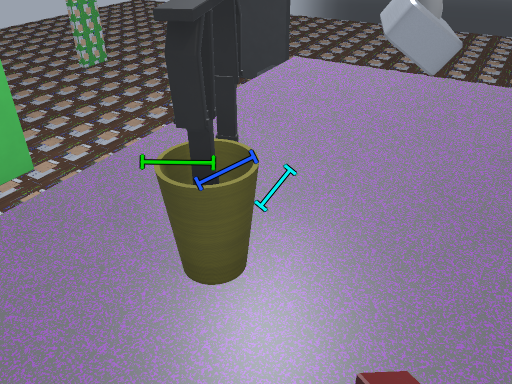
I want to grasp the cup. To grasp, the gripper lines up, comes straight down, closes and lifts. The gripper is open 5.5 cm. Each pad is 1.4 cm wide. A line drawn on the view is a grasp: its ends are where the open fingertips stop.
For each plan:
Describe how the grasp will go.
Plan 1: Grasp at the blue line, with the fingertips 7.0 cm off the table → It's held firmly, and lifts cleanly.
